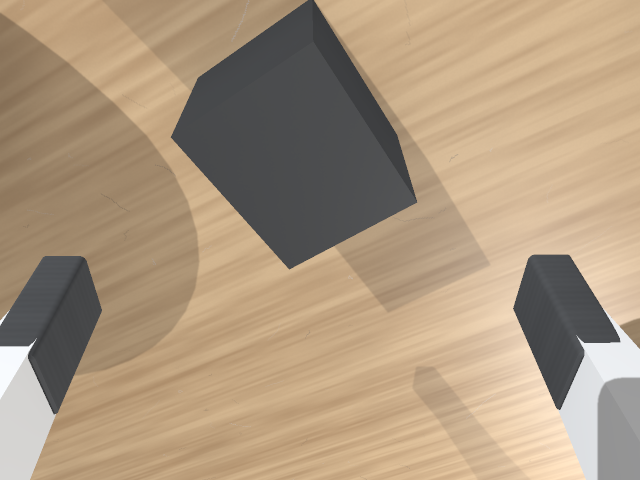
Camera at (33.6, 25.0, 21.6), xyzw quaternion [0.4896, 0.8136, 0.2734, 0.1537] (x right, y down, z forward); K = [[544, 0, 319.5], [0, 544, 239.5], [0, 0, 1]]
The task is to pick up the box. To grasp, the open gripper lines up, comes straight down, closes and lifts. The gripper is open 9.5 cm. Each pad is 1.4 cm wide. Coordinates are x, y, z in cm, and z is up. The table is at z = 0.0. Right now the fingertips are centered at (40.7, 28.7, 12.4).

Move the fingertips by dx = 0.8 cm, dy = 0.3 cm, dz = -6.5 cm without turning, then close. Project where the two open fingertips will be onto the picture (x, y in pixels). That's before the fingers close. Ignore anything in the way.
(160, 173) and (449, 173)

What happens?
The fingers miss it, and close on air.

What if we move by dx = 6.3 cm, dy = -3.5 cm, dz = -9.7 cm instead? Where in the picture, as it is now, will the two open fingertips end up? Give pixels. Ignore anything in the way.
(43, 199) and (277, 199)
